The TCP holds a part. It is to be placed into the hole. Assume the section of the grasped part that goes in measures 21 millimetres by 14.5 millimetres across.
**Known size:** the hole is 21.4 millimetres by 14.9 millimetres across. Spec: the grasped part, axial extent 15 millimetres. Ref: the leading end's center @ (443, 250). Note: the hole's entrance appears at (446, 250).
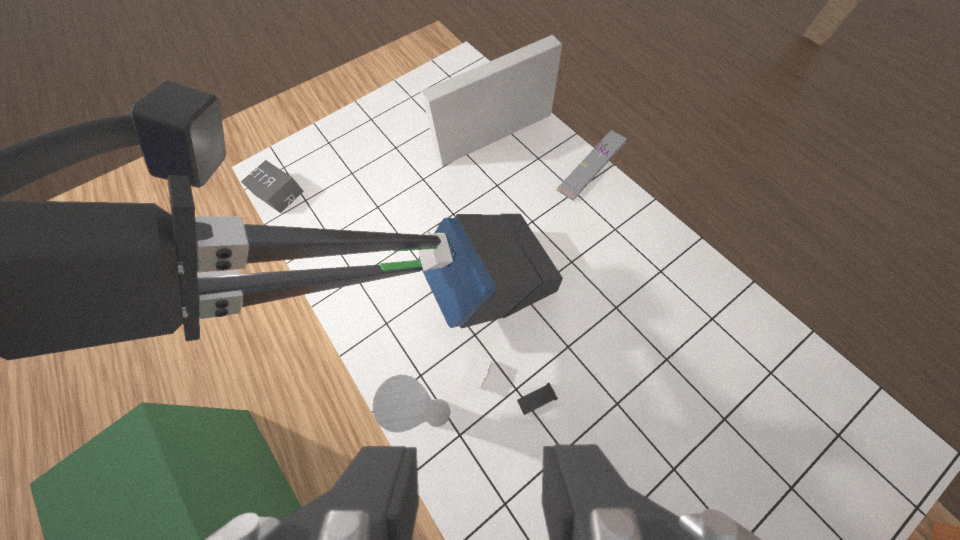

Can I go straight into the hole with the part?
No. Tilt the part's rear end 3.4° away from the viewer, pivoting on its leading end. Roll it 18.0° anticlockwise, as seen from its rear end. Move the part 8.9 mm away from the viewer. Then guide it straight in.

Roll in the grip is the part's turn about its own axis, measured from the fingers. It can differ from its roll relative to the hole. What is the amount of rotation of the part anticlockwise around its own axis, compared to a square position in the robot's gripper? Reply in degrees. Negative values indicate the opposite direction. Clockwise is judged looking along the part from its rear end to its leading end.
-18.0

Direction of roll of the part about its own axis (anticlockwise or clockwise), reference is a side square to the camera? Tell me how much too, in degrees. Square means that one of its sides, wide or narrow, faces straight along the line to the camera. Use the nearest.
anticlockwise, 18.5°
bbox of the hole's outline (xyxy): [436, 232, 457, 268]
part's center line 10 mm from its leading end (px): (431, 251)
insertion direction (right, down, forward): [0.74, -0.09, 0.66]
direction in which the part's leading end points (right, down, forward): [0.70, -0.08, 0.71]
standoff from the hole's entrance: 9.8 mm
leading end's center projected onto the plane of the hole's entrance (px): (454, 249)
